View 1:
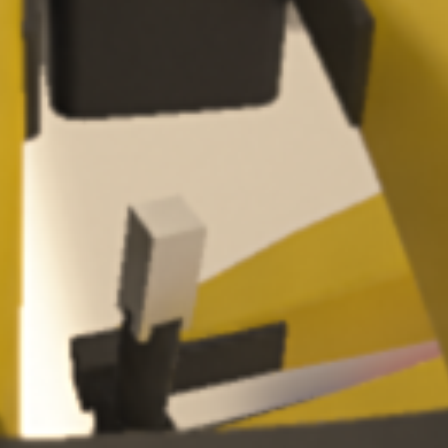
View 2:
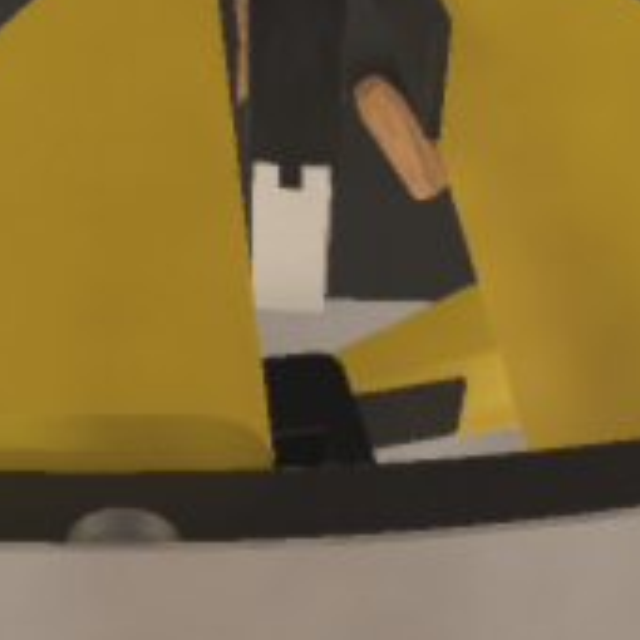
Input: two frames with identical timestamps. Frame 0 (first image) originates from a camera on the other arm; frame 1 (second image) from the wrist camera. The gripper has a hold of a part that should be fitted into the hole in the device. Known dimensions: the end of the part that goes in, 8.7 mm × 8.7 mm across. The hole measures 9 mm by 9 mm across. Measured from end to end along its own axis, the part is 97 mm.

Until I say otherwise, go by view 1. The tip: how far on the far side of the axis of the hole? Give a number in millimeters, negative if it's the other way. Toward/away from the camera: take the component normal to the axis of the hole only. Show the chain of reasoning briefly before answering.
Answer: View 1: tip at [167, 215], hole at [203, 68]
View 2: tip at [290, 293], hole at [295, 455]
Let g be the gap along the axis, d the offset away from view 1's camera, and s the offset to the right in view 1
s ≈ -3.7 mm
In view 1 it looks 21.8 mm out along the axis: 0.86 g - 0.51 d - 0.01 s = 21.8
In view 2 it looks -1.8 mm across the axis (right is positive): -0.9 d + 0.44 s = -1.8
Solving: g = 25.4 mm, d = 0.2 mm
Answer: +0.2
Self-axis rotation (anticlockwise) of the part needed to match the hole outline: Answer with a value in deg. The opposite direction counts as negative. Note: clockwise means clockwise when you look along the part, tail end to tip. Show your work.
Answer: Across its tip, its midline runs from [142, 221] to [192, 210]
Matched to the hole, that would run from [139, 216] to [195, 214]
So it's rolled about 16° clockwise
Answer: +16
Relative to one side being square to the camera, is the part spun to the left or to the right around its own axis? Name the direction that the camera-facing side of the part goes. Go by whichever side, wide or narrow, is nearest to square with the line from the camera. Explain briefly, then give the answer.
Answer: Across its tip, its midline runs from [142, 221] to [192, 210]
Square to the camera, that would run from [139, 212] to [195, 219]
So it's rolled about 31° to the right
Answer: right
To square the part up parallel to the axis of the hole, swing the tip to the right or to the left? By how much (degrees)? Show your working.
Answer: Tip at [167, 215]
30 mm back along its center line: [145, 360]
If it were straight, that would be at [158, 358]
The difference has a component of 12.2 px to the left
At about 6.2 px/mm, that's 12.2 / 6.2 = 2.0 mm
Its tail end leans asin(2.0 / 30) = 4° that way, so its tip points to the right
Answer: 4° left
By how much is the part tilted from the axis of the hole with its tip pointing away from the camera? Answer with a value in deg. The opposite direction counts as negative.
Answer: +1
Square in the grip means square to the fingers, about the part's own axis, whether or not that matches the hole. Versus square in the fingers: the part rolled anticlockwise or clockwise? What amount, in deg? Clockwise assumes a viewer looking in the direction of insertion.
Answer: 10° clockwise
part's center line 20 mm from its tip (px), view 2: [294, 151]
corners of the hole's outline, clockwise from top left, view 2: [257, 436], [321, 429], [335, 473], [268, 481]
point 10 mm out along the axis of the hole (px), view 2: [298, 401]
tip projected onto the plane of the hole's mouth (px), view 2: [283, 437]
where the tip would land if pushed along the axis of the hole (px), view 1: [175, 66]
